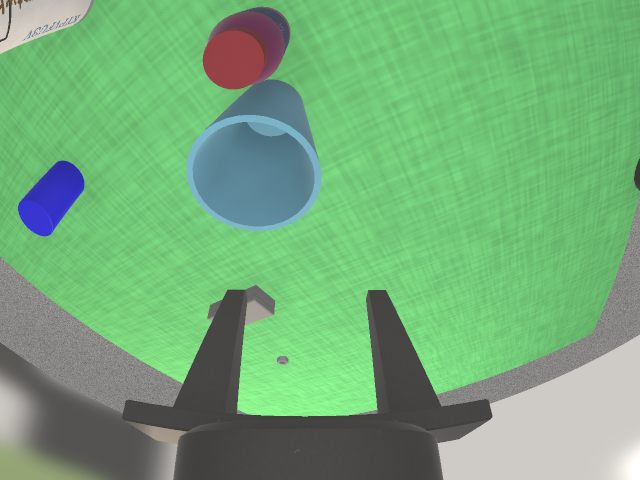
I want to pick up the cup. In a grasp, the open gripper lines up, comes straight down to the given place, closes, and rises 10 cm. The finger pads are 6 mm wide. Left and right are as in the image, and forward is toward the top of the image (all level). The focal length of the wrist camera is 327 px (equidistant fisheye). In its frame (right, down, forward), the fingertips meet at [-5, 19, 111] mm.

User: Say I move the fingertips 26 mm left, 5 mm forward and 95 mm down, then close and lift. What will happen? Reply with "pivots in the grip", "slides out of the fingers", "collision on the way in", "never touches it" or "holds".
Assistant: collision on the way in

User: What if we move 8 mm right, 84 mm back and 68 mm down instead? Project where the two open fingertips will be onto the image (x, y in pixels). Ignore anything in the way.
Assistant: [290, 289] and [352, 289]

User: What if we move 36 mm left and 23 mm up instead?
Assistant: [136, 346] and [258, 356]

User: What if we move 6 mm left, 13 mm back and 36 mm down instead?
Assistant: [247, 248] and [340, 249]

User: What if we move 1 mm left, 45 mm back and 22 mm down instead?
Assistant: [265, 314] and [350, 314]

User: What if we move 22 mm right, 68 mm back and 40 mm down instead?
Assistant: [312, 308] and [383, 307]

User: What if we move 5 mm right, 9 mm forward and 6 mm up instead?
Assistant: [255, 291] and [388, 291]

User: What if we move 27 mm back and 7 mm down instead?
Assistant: [259, 319] and [358, 320]

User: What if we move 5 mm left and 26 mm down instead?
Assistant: [243, 243] and [347, 243]
